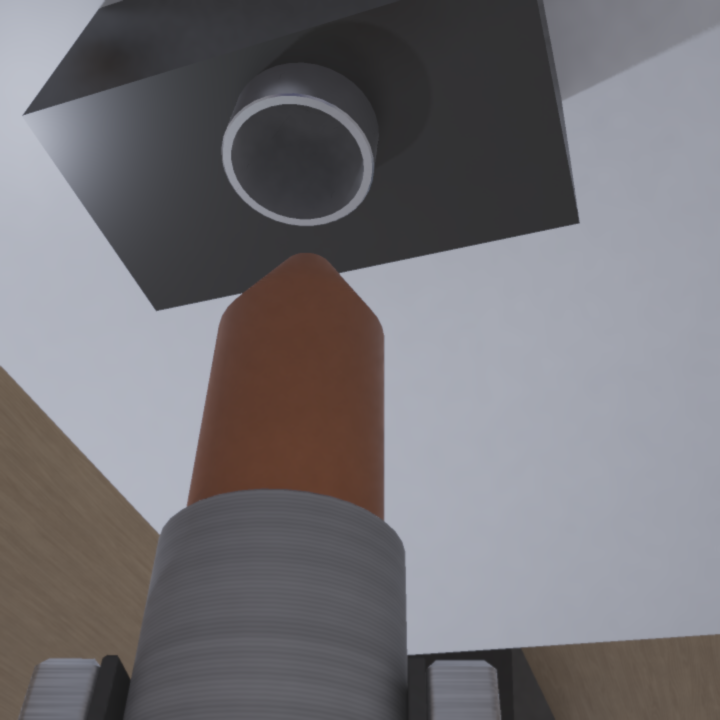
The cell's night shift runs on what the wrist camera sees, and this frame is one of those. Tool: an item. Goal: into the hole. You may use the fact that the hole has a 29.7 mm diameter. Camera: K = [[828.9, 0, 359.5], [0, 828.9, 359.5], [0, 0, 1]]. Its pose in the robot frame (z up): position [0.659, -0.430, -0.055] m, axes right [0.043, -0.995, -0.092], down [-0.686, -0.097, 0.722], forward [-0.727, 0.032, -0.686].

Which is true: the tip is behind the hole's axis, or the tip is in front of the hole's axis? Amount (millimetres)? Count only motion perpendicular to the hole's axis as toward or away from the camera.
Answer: in front, 3.7 mm
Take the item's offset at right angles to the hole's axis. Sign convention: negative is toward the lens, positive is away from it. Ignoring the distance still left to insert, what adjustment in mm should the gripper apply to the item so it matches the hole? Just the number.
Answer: 3.7
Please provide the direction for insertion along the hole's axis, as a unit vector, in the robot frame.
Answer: [0.00, 0.00, -1.00]
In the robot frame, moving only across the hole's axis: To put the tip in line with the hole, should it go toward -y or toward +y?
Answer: +y
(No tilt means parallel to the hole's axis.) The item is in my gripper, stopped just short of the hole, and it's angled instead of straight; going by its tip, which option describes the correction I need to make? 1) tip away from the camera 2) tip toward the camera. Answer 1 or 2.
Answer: 1
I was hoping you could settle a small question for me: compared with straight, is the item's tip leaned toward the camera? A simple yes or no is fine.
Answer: Yes
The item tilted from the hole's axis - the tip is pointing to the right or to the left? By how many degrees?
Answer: left, 4.7°
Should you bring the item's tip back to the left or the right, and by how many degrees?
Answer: The right, 4.7°
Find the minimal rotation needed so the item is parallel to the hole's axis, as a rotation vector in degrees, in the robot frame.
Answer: [-4, 3, 0]
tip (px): [307, 271]
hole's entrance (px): [297, 164]
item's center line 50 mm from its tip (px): [287, 503]
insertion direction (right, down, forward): [0.09, -0.72, 0.69]
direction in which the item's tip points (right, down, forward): [0.02, -0.76, 0.65]
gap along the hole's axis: 38.2 mm
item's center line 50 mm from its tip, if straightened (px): [261, 492]
